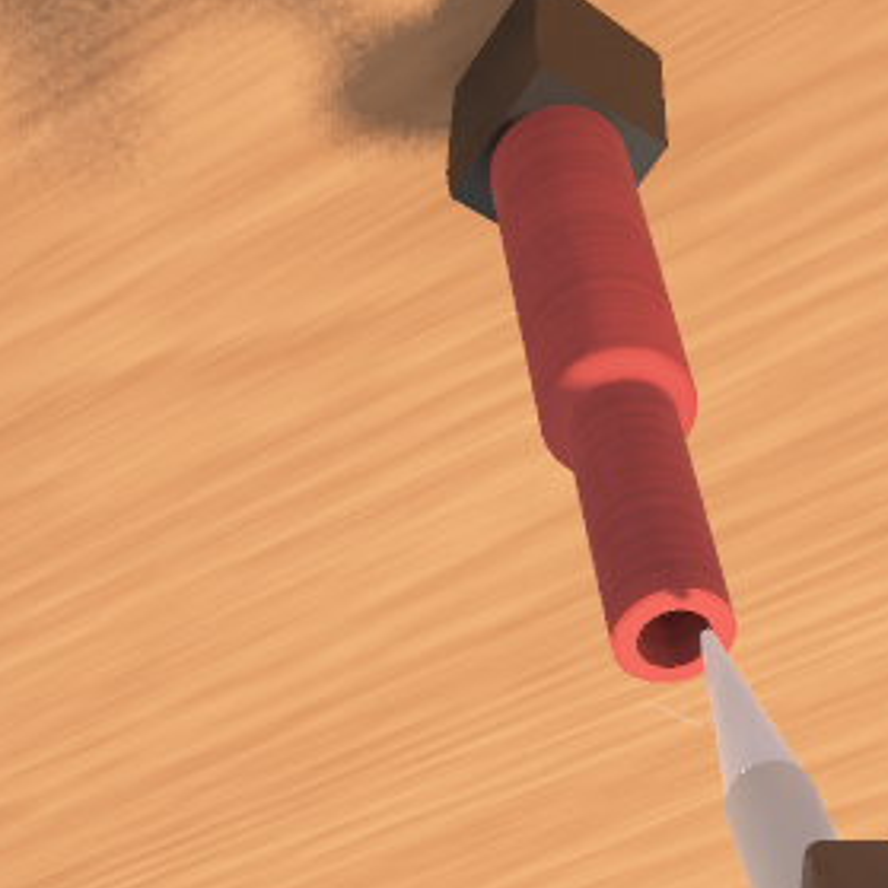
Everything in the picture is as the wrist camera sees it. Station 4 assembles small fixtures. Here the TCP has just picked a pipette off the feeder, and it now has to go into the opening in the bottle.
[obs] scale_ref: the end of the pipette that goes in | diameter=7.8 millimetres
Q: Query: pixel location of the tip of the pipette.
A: (707, 636)
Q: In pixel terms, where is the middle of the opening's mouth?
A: (674, 639)
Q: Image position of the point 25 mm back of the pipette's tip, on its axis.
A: (746, 738)
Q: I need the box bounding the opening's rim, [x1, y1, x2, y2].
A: [636, 610, 712, 667]
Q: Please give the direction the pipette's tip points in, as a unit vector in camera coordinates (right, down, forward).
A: [-0.06, -0.53, 0.85]
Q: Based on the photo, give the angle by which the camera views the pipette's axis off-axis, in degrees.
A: 25
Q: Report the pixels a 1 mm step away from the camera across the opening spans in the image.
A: 6.5
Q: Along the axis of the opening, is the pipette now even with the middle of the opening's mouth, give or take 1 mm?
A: No
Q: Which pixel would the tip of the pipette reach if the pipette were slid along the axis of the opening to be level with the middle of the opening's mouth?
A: (695, 592)
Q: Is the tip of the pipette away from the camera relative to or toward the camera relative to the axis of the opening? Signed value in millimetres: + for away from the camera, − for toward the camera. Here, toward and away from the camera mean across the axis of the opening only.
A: -6
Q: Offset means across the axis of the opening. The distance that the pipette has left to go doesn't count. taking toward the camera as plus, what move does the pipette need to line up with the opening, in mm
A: -6 mm
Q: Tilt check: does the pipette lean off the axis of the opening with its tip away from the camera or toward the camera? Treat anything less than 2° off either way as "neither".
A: Away
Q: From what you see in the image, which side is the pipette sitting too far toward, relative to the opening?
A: The right
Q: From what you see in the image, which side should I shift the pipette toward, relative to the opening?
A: The left
